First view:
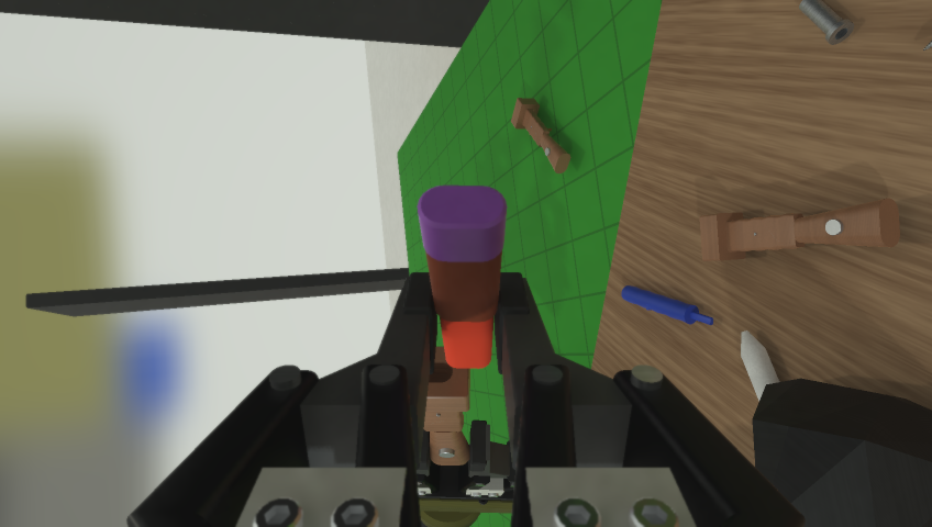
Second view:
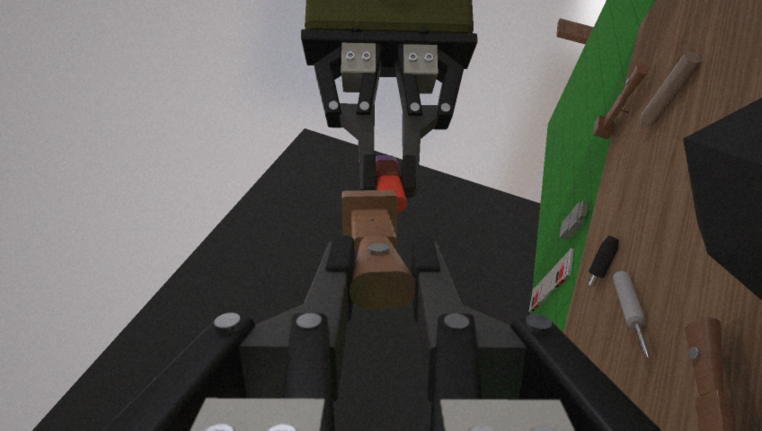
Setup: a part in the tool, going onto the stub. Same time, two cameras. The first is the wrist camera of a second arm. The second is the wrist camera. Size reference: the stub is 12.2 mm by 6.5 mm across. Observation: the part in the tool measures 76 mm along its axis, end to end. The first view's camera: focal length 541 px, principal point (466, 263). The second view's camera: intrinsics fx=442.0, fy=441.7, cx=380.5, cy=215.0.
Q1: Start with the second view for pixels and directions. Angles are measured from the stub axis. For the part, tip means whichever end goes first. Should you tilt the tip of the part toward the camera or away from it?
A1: toward

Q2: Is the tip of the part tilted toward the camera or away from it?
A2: away

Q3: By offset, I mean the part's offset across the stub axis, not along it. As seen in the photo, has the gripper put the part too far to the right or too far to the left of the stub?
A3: It has put it too far to the left.

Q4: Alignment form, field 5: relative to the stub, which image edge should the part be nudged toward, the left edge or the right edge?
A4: Right edge

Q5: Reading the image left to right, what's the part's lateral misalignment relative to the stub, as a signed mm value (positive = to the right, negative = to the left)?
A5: -10 mm

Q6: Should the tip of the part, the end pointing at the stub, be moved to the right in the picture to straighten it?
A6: Yes

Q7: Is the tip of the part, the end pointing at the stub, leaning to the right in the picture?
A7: No

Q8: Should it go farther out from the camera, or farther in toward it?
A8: Farther out from the camera, 3 mm.

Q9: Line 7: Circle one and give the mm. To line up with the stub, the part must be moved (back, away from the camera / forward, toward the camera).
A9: Back, away from the camera, 3 mm
